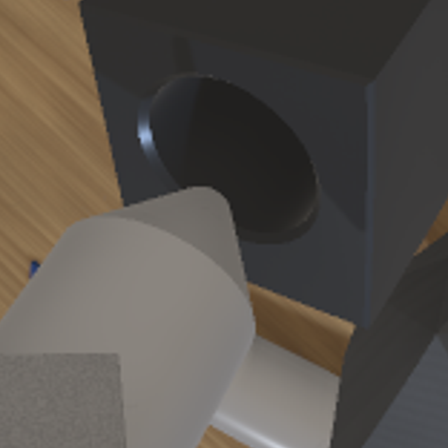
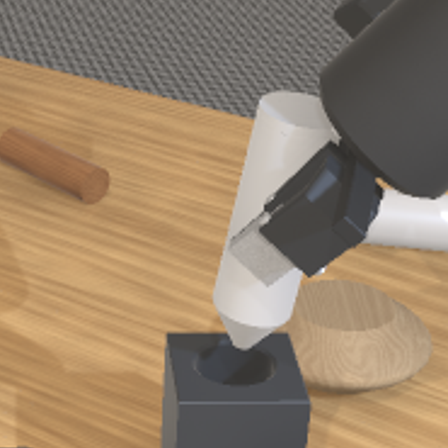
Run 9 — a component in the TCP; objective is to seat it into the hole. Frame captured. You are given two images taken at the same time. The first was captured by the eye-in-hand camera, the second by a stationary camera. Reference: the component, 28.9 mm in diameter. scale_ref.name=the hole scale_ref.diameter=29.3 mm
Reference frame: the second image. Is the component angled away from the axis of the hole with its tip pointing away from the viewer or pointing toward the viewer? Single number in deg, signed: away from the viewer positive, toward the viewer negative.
+1
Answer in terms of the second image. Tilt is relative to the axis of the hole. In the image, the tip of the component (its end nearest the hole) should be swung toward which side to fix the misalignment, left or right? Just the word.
right
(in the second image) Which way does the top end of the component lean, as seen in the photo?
Right
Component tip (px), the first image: (208, 202)
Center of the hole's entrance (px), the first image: (225, 163)
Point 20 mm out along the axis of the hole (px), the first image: (147, 252)
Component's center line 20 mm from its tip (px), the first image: (144, 309)
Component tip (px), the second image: (241, 344)
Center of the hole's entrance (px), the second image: (234, 362)
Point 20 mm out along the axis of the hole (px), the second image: (237, 315)
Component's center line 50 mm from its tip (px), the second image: (271, 226)
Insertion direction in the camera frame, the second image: [0.02, 0.88, 0.48]
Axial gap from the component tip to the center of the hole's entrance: 8 mm
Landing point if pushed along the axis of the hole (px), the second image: (240, 362)
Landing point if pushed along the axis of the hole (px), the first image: (237, 168)
